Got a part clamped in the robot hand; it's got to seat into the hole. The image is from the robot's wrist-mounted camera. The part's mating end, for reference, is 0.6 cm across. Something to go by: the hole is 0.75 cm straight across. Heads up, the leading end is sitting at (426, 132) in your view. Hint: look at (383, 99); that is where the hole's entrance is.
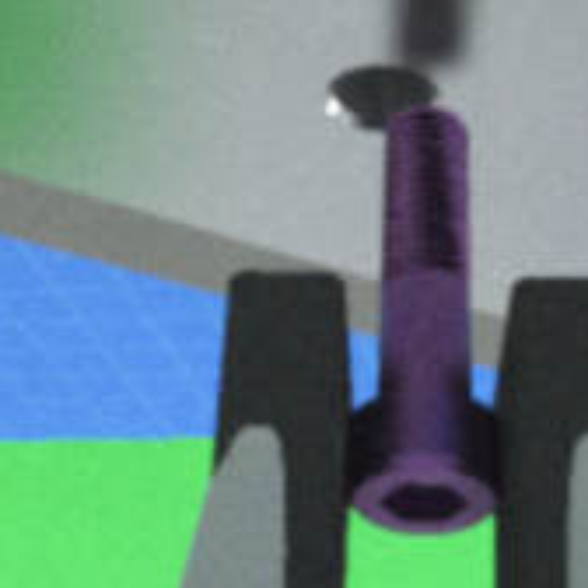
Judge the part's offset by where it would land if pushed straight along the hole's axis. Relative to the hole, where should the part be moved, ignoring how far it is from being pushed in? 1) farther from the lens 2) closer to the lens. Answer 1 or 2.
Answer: 1
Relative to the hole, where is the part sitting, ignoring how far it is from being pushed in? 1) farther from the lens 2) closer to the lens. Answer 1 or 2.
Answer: 2
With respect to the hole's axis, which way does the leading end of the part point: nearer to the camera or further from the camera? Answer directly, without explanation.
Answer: Further
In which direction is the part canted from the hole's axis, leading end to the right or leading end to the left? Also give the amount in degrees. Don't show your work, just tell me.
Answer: Left, 1°
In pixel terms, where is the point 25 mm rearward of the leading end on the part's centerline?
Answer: (424, 443)
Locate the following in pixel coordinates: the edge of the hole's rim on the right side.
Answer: (435, 101)
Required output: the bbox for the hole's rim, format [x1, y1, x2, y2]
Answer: [332, 69, 434, 128]
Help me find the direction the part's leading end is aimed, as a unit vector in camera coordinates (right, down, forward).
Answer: [0.03, -0.77, 0.63]
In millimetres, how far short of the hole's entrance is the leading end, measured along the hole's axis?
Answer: 3 mm
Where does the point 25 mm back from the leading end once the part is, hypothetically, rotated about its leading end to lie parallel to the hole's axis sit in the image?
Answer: (416, 474)
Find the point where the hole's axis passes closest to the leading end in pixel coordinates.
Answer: (381, 138)
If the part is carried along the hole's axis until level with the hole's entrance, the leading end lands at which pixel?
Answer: (428, 93)
